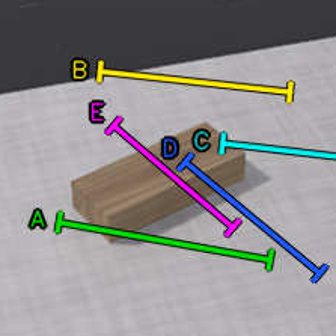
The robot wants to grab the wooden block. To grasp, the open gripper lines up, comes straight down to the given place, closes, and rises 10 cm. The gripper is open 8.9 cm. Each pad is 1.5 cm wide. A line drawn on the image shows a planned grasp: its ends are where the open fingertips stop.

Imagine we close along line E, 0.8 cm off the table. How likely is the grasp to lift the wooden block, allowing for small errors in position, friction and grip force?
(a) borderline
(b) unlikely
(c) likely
c
